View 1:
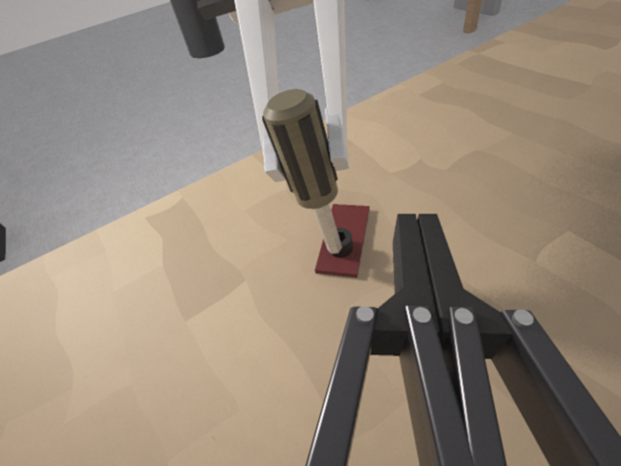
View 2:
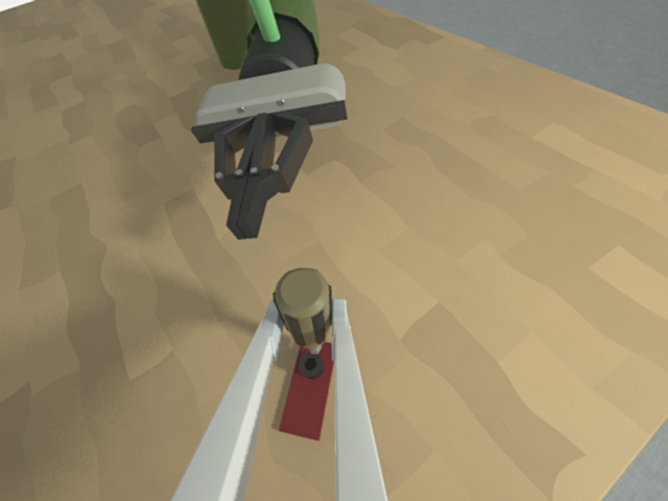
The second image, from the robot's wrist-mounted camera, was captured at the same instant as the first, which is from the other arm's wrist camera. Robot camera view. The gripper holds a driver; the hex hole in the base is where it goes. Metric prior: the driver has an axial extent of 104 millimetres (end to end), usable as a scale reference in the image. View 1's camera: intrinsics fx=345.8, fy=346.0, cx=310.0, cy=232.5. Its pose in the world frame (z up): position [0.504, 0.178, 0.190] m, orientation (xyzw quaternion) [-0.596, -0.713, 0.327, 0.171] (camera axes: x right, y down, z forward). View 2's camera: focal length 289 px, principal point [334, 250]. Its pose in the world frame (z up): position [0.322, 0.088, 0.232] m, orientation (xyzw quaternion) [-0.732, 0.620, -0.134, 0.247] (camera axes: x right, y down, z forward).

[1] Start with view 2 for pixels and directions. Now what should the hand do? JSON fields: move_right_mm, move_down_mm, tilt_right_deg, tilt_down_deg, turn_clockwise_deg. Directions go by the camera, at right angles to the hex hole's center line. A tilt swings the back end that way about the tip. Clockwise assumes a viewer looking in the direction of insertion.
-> {"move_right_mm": -3.1, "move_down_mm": 11.0, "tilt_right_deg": -6, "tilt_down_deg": 0, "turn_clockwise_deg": 11}
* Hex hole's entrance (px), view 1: [339, 236]
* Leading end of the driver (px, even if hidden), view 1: [334, 248]
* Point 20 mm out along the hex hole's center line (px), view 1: [336, 215]
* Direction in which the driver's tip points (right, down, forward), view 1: [0.25, 0.66, 0.71]
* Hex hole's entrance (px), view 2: [310, 364]
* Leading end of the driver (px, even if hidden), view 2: [314, 347]
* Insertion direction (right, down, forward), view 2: [0.11, 0.53, 0.84]
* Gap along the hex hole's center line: 0.9 mm
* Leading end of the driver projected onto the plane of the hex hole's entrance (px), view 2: [315, 348]
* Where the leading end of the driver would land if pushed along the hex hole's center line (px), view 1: [334, 249]
